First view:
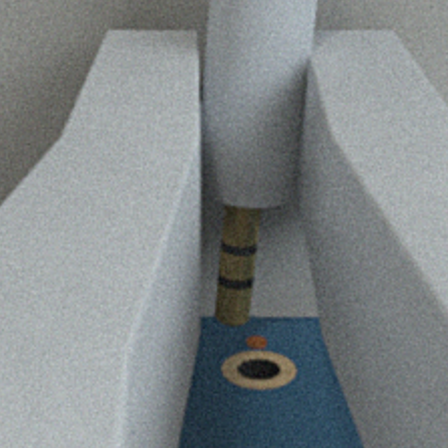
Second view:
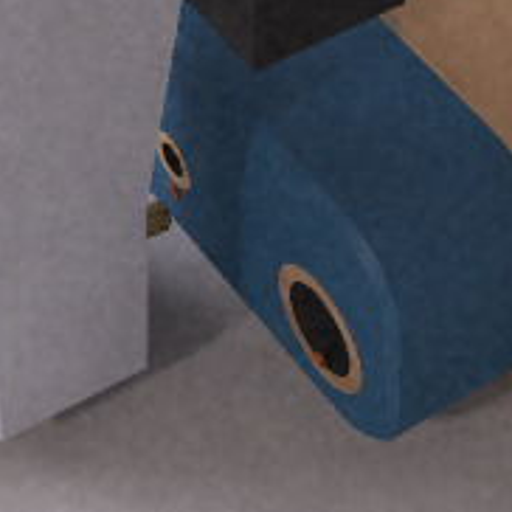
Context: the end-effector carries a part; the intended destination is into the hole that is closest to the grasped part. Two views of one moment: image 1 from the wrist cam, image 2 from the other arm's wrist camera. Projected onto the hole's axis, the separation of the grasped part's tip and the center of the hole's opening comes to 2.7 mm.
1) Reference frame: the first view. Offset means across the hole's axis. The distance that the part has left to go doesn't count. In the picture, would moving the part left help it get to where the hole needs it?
No
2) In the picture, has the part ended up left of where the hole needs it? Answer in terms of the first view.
Yes
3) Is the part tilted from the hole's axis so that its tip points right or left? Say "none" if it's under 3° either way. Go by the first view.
left
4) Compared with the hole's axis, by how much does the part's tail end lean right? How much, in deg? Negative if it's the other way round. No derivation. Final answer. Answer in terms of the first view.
5
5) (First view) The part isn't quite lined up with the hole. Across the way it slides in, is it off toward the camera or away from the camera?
away
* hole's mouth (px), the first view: (259, 369)
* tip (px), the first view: (231, 320)
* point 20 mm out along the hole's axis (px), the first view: (262, 173)
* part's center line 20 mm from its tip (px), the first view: (250, 128)
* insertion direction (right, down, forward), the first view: [0.00, 0.95, 0.30]
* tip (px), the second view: (166, 213)
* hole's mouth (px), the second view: (172, 159)
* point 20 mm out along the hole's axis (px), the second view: (8, 241)
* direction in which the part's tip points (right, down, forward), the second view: [0.85, -0.39, 0.34]
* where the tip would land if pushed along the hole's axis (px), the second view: (187, 202)
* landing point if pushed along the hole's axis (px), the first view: (231, 346)
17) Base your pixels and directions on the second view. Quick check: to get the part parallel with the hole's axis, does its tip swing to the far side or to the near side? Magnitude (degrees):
3° to the far side
